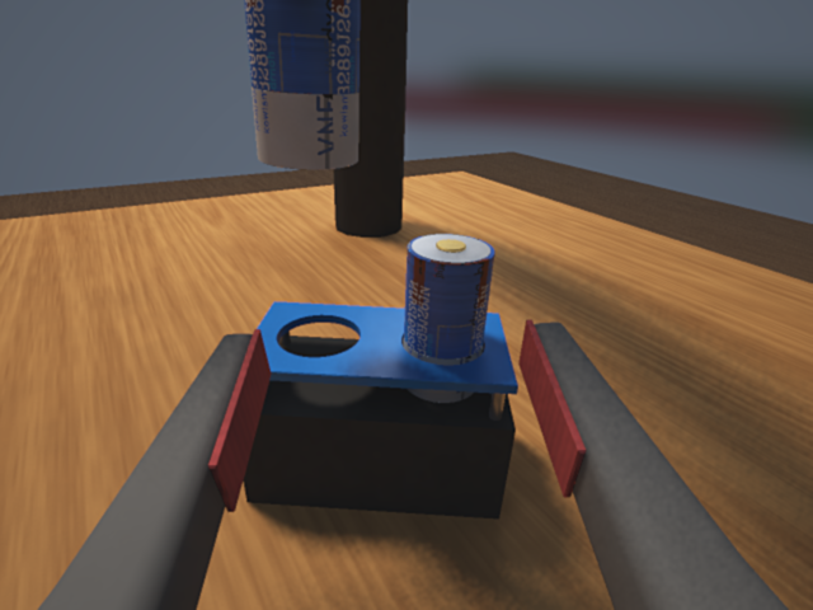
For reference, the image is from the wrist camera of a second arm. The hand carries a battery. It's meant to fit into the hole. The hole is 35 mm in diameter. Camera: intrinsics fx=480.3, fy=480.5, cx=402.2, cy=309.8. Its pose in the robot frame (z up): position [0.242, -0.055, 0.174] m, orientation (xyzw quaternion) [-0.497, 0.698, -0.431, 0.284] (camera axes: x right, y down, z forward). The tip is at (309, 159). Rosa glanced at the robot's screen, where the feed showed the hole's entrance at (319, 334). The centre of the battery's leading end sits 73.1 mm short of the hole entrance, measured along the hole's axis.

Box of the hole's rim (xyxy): [276, 314, 360, 357]
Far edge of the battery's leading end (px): (308, 149)
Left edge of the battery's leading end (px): (258, 158)
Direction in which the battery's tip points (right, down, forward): [-0.06, 0.88, 0.48]
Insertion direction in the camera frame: [-0.03, 0.88, 0.47]
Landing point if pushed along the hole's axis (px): (319, 344)
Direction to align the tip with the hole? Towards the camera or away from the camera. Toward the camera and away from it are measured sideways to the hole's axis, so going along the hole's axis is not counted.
Away
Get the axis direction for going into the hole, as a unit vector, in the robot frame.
[0.00, 0.00, -1.00]
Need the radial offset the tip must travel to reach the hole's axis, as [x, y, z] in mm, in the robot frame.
[7.8, -1.4, 0.0]
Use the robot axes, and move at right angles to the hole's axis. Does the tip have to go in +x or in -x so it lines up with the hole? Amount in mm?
+x, 8 mm
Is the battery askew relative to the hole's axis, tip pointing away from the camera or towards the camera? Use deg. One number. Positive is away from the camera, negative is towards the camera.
1
